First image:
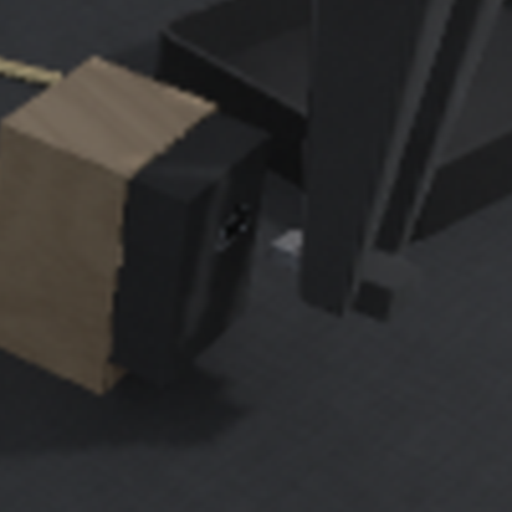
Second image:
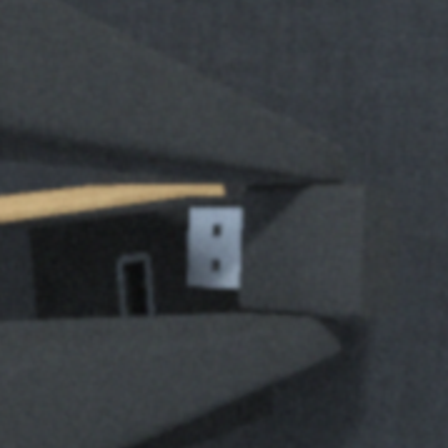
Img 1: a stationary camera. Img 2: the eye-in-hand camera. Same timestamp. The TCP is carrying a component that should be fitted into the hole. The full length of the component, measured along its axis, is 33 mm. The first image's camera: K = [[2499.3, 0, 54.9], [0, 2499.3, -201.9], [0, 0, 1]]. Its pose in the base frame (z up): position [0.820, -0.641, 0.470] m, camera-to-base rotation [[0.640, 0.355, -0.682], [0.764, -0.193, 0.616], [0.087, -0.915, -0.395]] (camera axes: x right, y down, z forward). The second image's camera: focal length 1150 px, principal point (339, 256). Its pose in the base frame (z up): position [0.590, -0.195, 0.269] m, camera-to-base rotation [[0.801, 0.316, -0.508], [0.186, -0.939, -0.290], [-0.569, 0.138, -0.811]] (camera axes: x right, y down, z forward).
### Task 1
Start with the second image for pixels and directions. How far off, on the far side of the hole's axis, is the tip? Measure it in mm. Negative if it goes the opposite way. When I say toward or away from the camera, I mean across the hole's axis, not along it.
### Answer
+3
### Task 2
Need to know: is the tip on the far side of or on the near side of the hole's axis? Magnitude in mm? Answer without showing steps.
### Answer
3 mm to the far side
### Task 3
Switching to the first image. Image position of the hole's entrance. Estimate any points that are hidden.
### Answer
(234, 227)
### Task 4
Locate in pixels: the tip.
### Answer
(280, 243)
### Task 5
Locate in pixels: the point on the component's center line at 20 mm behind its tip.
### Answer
(354, 274)
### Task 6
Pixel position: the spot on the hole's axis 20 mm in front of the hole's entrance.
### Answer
(307, 257)
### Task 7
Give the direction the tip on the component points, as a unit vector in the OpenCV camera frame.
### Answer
[-0.84, -0.28, 0.47]
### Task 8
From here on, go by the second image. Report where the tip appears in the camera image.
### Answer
(197, 247)
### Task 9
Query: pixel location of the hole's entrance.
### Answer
(136, 300)
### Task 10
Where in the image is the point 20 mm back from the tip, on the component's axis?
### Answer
(302, 250)
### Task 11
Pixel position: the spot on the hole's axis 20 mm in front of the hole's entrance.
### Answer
(235, 307)
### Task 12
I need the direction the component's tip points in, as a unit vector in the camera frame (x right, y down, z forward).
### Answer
[-0.82, -0.03, 0.57]
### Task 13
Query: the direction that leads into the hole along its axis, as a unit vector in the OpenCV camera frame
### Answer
[-0.82, -0.03, 0.57]
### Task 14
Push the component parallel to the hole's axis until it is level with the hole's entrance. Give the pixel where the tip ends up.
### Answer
(154, 245)
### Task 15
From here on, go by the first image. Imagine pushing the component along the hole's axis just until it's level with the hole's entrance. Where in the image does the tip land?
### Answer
(247, 229)
